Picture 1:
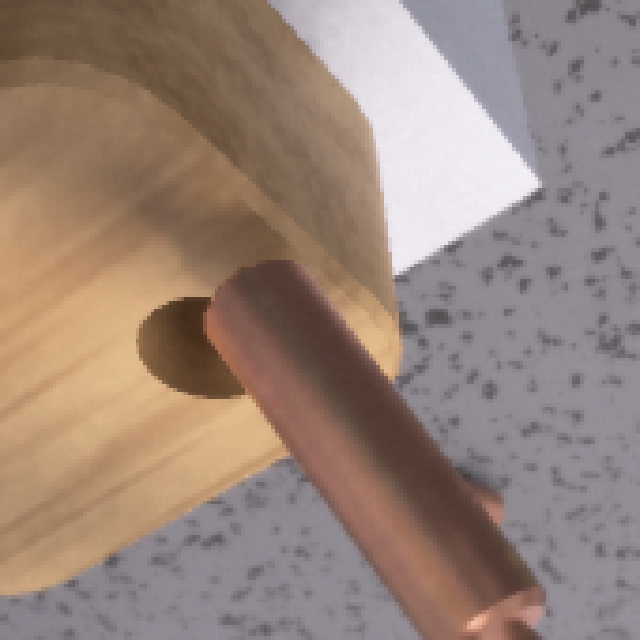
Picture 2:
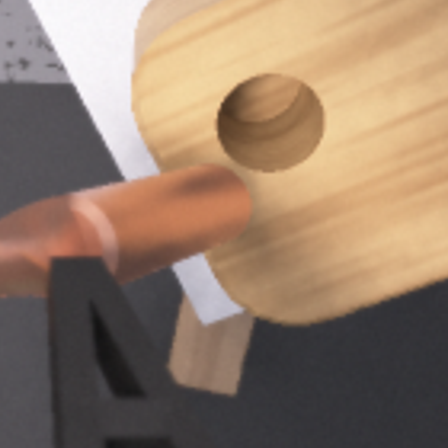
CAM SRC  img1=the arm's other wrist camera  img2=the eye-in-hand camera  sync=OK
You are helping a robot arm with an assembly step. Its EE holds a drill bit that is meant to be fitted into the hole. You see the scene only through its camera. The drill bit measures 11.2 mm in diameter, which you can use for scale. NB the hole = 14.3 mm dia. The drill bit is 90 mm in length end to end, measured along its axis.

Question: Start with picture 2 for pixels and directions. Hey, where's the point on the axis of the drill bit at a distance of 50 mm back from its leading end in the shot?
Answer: (16, 264)
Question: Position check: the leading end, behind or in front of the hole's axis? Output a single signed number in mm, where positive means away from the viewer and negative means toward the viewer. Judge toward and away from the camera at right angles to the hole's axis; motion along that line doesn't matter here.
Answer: 7.8
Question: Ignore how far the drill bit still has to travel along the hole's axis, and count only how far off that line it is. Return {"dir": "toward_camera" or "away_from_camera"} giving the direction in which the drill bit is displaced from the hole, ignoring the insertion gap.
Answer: {"dir": "away_from_camera"}
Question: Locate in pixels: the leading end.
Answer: (214, 203)
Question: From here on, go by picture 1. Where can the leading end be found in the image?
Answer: (253, 297)
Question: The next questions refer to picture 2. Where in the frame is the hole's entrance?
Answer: (270, 123)
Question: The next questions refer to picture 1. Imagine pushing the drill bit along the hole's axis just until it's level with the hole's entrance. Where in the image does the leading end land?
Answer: (251, 262)
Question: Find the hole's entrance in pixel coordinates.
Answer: (211, 350)
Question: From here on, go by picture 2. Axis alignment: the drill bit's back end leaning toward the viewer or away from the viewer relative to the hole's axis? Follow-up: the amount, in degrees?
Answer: toward, 21°
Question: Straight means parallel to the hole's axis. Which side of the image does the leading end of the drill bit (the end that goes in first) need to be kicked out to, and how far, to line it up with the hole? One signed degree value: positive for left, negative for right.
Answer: 21°
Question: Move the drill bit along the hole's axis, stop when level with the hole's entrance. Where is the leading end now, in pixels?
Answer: (212, 190)
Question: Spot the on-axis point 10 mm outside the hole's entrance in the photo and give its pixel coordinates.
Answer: (279, 148)
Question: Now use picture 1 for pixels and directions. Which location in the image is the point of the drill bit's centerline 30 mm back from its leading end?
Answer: (432, 544)
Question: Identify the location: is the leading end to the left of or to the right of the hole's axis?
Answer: right
